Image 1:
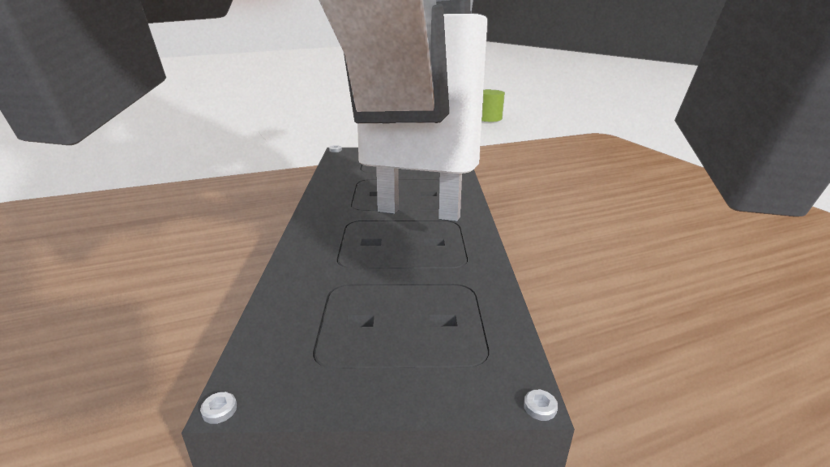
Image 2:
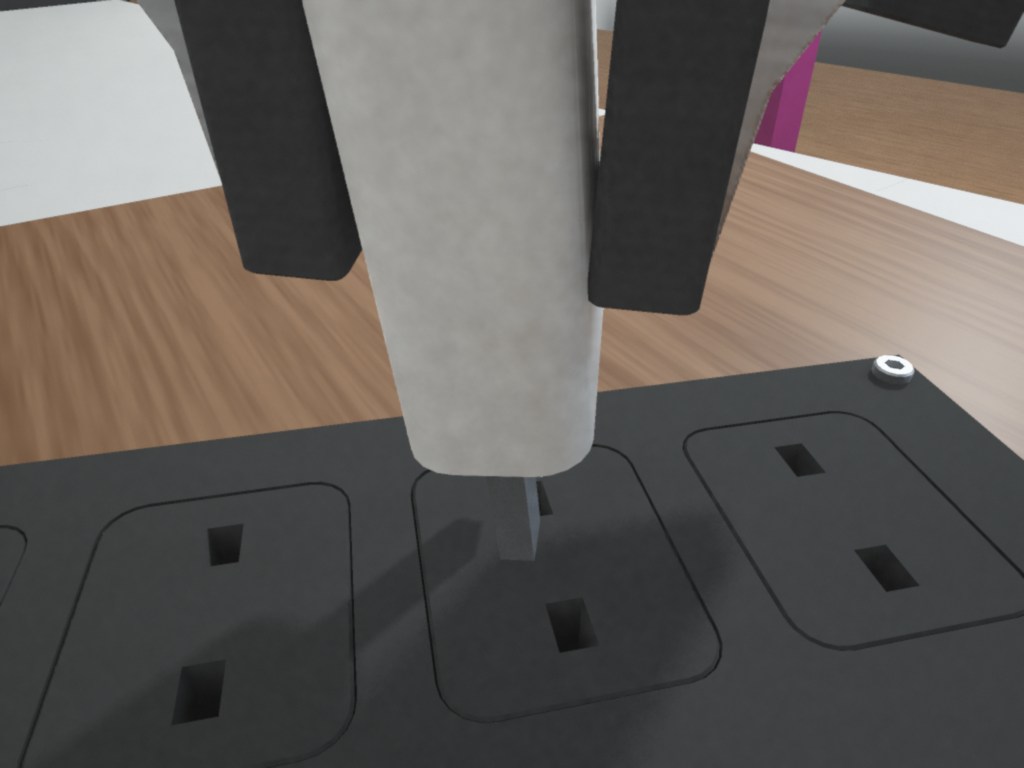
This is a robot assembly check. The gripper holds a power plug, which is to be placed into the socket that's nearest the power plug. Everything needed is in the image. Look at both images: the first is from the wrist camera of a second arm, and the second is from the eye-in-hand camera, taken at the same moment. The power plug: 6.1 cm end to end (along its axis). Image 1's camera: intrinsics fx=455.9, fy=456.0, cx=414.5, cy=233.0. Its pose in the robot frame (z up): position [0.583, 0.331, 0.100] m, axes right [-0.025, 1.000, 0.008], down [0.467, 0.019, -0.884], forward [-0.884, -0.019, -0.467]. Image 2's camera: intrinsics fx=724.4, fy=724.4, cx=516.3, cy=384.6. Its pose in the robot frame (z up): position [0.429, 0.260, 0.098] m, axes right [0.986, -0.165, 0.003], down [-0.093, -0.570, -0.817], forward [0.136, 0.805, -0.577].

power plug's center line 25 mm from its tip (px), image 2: [513, 315]
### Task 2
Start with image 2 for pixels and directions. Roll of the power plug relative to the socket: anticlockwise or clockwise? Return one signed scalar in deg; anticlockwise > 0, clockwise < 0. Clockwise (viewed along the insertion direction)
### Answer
-20
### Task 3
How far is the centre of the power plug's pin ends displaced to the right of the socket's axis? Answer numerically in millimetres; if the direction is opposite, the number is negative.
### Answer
-2.7
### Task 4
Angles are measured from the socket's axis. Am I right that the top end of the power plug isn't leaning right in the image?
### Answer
Yes
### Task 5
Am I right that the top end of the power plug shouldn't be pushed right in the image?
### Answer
No
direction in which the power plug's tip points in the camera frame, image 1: [0.00, 0.93, 0.38]
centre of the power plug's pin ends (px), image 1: [418, 215]
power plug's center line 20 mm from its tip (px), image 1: [418, 157]
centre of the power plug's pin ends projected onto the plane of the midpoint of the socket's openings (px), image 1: [417, 240]
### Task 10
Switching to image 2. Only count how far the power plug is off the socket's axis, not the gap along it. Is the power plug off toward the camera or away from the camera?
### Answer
away from the camera
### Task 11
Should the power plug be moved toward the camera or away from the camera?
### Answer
toward the camera
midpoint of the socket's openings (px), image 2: [549, 556]
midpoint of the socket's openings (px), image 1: [402, 242]
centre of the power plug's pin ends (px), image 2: [531, 477]
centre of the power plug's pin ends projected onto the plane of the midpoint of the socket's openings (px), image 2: [530, 528]
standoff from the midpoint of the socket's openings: 9.6 mm
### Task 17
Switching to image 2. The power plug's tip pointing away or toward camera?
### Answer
away
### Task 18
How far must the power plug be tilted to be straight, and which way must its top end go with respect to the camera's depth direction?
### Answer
2 degrees, top end away from the camera
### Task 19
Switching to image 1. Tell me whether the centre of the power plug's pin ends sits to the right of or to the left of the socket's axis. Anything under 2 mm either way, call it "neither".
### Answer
right
